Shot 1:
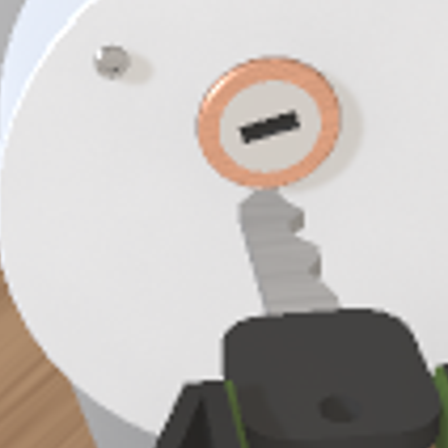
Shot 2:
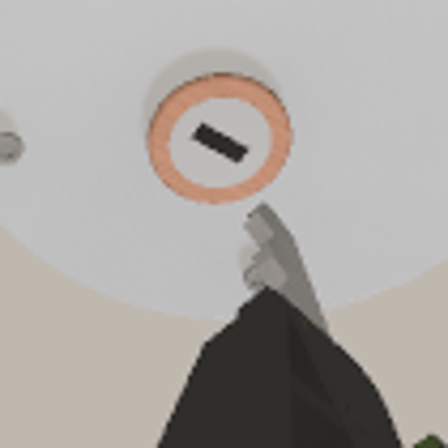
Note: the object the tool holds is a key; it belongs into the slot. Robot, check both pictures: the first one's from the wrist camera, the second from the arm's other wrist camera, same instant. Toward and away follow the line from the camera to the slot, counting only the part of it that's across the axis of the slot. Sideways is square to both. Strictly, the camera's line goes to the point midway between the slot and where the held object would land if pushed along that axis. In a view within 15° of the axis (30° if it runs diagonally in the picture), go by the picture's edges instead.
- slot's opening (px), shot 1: [269, 127]
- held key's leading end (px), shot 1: [265, 197]
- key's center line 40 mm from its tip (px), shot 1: [337, 415]
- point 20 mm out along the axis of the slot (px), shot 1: [297, 203]
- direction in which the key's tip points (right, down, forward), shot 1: [-0.04, -0.50, 0.87]
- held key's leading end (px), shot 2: [261, 213]
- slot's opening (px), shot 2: [220, 143]
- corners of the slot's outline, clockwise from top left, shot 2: [201, 122], [250, 148], [238, 163], [190, 137]
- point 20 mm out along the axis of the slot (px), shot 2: [242, 222]
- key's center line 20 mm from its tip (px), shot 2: [293, 304]
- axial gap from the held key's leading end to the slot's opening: 15.9 mm
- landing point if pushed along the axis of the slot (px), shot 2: [242, 151]
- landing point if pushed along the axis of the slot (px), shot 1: [246, 137]
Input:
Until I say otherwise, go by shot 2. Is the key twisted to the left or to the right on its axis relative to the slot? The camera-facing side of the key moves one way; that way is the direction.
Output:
right
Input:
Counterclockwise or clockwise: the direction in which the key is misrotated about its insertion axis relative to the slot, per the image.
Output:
clockwise
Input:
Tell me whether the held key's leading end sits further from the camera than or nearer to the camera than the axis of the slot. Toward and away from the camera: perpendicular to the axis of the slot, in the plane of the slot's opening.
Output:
further
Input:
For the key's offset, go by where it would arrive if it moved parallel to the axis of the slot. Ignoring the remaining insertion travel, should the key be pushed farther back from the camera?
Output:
No.
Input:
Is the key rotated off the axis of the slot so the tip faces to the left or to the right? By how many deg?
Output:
left, 1 degree
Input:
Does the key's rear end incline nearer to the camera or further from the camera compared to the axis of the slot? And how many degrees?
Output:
nearer, 1 degree
